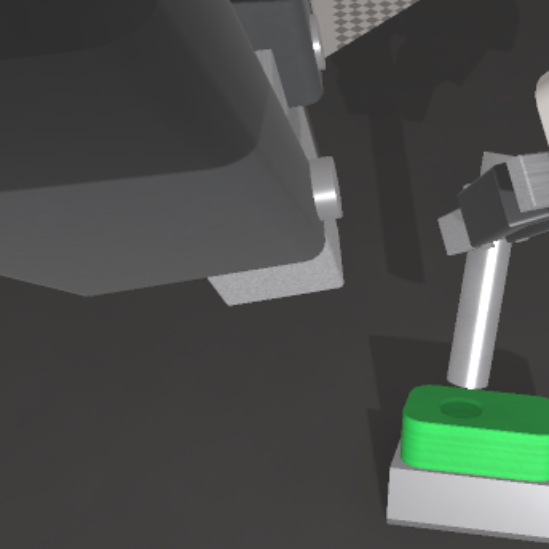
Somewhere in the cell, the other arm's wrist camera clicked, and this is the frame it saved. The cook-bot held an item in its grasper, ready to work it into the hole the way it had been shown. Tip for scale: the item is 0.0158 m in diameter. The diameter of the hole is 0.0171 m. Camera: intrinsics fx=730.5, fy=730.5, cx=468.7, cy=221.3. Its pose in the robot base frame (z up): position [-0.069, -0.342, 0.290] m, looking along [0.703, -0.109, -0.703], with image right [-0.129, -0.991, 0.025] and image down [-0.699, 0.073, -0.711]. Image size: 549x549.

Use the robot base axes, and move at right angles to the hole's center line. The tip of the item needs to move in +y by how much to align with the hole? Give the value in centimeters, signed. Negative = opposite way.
-0.07
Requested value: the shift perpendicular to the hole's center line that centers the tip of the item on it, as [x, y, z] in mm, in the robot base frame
[11.3, -0.7, -7.6]
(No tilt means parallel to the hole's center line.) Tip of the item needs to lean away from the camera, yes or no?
Yes
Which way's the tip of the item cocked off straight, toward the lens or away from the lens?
Toward
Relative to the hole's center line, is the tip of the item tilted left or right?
Left
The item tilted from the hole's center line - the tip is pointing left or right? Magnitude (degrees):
Left, 4 degrees
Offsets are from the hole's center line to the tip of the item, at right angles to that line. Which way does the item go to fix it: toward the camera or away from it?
Away from the camera, 13.6 mm.
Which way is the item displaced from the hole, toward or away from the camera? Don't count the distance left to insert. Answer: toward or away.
toward
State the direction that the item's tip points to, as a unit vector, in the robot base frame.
[-0.59, 0.22, -0.78]
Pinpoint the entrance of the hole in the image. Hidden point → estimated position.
(461, 407)
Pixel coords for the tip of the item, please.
(467, 381)
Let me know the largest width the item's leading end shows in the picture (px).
41 px
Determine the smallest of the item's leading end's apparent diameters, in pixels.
13 px
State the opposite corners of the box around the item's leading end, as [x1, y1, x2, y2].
[447, 373, 487, 388]
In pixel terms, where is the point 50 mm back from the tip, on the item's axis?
(488, 253)
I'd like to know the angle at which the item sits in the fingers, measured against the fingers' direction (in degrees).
65 degrees
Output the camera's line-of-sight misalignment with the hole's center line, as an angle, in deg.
65 degrees
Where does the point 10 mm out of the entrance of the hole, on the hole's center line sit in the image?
(463, 384)
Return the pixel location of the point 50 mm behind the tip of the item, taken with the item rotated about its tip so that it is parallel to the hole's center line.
(478, 254)
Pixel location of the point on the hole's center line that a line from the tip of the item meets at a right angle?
(464, 367)
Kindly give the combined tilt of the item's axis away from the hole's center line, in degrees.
6 degrees
